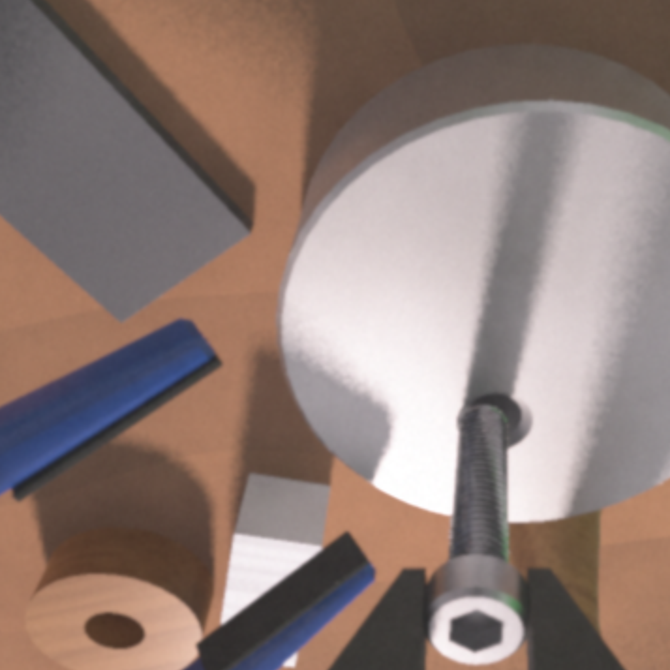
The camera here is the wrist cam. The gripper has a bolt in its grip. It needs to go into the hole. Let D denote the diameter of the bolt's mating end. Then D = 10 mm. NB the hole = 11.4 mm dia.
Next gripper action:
Swing the bolt's back end 3 degrees right and 6 degrees farther from the camera, pivoting on its tip. Move the bolt 0.0023 m right. Then slide it straight in.
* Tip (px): (483, 424)
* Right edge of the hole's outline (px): (522, 420)
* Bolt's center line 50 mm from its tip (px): (476, 617)
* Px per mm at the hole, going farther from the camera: 3.9
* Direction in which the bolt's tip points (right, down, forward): [0.03, -0.49, 0.87]
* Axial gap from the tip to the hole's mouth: 0.0007 m
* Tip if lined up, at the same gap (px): (494, 424)
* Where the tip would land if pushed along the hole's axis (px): (482, 422)
